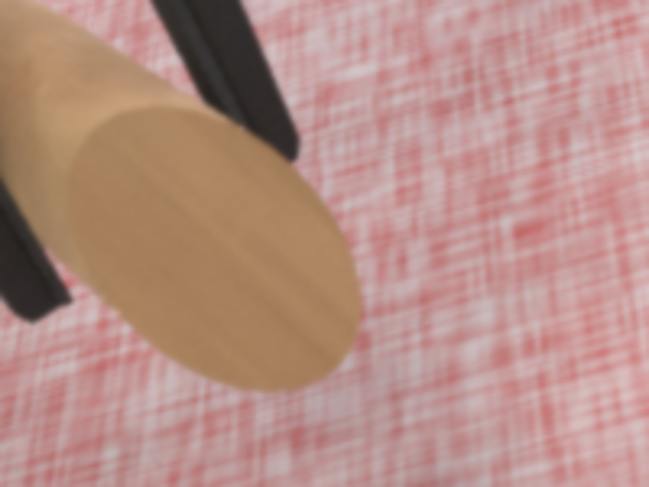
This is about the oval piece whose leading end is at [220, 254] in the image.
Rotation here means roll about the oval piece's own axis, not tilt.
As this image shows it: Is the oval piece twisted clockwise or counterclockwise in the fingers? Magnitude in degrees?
counterclockwise, 18°

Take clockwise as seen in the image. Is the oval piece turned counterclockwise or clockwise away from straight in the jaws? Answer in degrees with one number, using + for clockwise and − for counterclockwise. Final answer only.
-18
